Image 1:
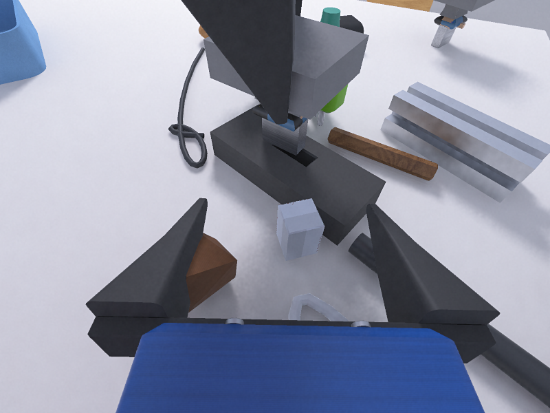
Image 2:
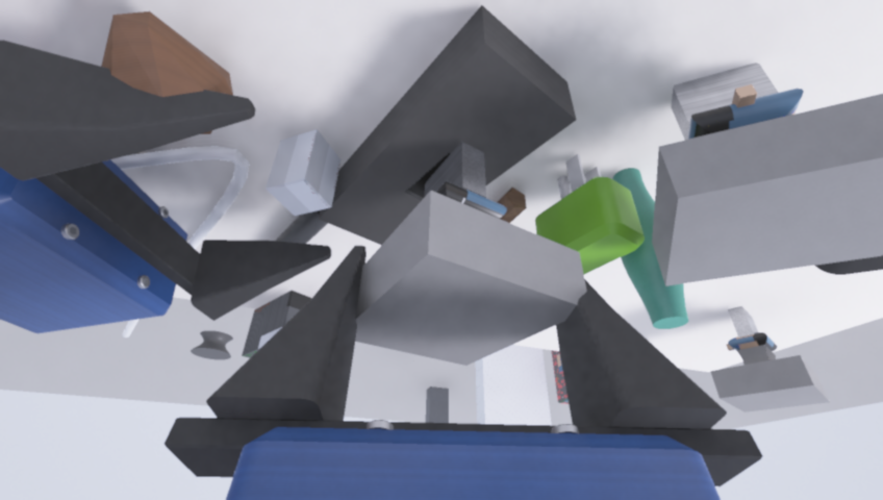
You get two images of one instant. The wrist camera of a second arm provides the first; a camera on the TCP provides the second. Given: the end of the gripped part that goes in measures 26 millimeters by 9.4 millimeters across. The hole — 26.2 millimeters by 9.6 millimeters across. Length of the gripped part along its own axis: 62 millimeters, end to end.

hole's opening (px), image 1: (294, 151)
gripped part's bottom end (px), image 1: (283, 143)
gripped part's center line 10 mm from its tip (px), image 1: (283, 130)
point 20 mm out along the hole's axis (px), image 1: (297, 124)
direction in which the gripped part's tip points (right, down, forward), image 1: [-0.01, 0.62, 0.78]
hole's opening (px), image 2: (437, 180)
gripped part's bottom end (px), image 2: (453, 167)
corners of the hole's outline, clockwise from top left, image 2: (407, 191), (449, 155), (469, 167), (426, 201)
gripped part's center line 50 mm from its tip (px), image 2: (452, 286)
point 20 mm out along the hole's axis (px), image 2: (435, 221)
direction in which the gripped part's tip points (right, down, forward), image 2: [0.02, -0.84, 0.55]
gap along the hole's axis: 0.3 mm
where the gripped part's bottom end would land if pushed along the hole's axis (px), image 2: (453, 166)
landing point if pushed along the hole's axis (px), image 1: (283, 144)
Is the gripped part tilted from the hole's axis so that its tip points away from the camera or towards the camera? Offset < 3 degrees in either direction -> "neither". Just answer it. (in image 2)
neither
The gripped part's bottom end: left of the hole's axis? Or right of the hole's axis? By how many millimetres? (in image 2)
right, 6.0 mm
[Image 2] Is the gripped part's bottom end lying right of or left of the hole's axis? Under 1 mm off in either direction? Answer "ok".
right
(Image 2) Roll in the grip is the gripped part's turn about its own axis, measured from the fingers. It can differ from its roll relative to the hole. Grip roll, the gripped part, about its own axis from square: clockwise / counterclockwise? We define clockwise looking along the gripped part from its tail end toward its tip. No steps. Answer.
clockwise
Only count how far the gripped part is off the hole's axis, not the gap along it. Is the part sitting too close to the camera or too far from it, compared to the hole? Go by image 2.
Too close
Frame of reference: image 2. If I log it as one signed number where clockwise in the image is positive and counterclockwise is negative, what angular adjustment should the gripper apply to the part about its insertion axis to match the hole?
7°
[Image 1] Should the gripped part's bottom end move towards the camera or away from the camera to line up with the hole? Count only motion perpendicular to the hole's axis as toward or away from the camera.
towards
